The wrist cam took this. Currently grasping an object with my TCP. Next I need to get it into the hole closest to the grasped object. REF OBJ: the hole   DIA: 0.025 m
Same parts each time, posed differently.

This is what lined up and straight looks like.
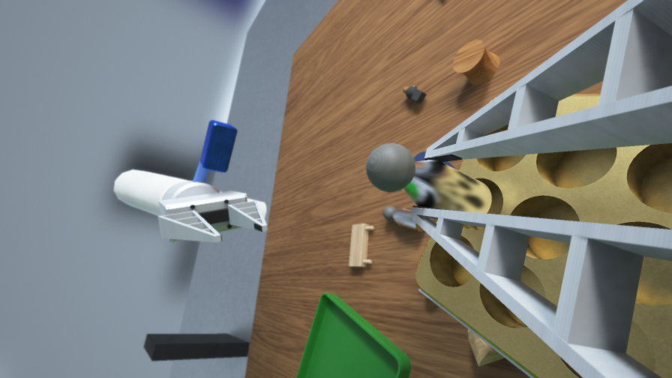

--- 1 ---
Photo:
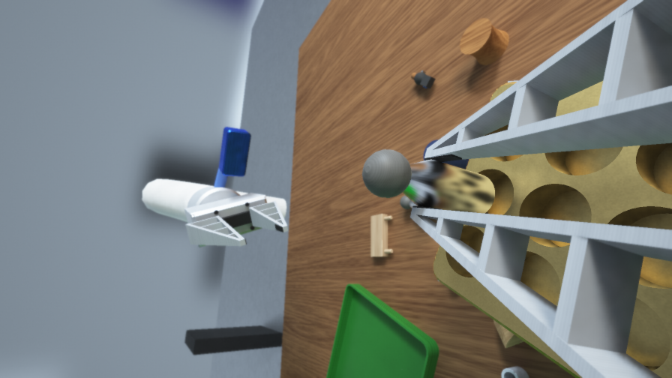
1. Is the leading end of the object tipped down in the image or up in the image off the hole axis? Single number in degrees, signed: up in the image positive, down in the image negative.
0.1

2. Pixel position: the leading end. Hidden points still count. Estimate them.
(474, 195)

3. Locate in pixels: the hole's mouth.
(487, 194)

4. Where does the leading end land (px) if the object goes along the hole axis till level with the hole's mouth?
(487, 198)

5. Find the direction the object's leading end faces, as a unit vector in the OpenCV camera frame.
[0.85, 0.16, 0.50]
